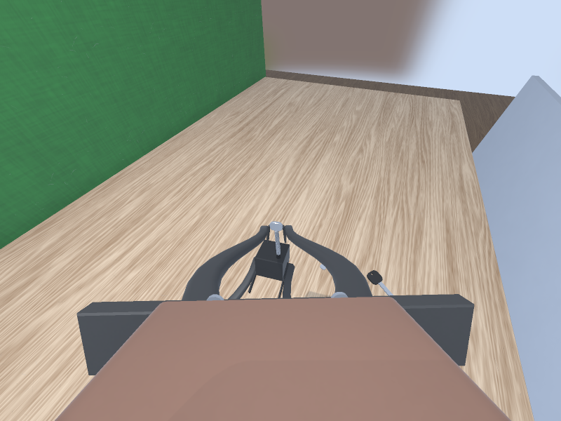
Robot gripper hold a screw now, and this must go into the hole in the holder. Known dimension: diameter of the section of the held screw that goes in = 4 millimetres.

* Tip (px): (278, 253)
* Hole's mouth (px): (278, 256)
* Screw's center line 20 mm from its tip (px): (277, 236)
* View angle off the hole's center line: 44 degrees
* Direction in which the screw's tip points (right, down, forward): [0.07, 0.86, 0.51]
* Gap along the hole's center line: 2.6 mm
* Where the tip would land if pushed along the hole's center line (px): (278, 255)
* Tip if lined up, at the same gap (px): (278, 254)
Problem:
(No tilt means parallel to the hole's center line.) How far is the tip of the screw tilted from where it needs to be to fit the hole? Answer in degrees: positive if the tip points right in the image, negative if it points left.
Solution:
+3°
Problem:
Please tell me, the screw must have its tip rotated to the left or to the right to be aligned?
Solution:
To the left.
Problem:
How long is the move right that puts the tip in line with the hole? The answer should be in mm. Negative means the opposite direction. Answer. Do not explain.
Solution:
-0.1
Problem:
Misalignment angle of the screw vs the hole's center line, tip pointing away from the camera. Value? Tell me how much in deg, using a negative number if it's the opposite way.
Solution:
-2
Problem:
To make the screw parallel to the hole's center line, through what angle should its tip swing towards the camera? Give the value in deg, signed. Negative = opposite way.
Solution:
-2
